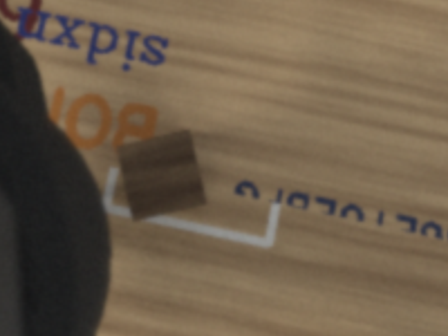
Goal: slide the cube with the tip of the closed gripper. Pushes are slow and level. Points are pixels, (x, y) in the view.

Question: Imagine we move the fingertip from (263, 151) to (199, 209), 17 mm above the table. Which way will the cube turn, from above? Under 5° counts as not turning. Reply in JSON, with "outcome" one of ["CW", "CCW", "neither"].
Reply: {"outcome": "CW"}
